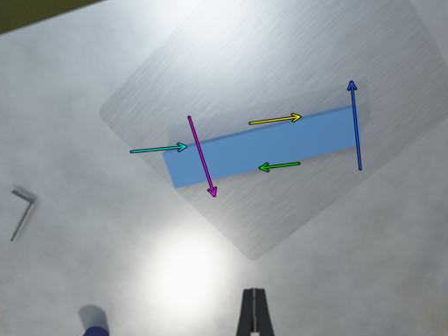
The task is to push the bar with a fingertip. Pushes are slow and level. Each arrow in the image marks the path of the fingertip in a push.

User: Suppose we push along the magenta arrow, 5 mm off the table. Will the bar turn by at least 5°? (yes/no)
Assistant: yes
